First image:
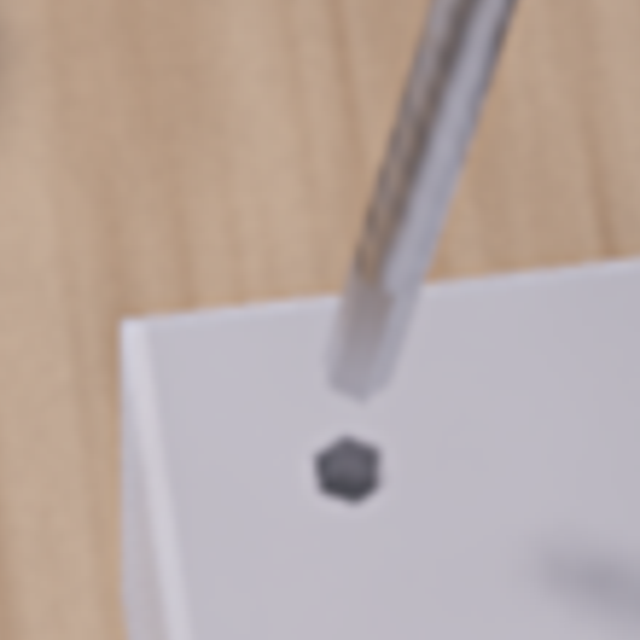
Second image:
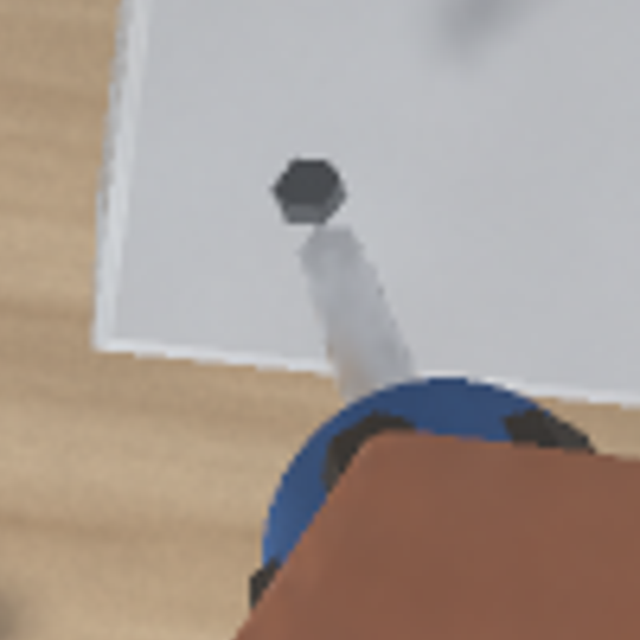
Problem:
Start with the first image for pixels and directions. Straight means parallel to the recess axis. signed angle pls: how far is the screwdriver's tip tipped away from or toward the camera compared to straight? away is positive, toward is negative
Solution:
-1.9°
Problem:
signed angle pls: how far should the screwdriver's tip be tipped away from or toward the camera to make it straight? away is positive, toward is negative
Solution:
+1.9°
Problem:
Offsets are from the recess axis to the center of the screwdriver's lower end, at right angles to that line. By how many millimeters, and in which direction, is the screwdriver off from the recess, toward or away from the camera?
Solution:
0.9 mm toward the camera
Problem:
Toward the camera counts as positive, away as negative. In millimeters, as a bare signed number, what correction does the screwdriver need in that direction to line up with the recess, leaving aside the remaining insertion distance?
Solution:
-0.9
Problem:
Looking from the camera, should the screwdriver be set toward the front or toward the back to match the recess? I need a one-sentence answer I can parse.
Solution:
It should be set toward the back.
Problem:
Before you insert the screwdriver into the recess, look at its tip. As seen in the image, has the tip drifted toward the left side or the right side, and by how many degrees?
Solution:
The left side, 6.4 degrees
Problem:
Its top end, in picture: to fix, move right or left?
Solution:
left
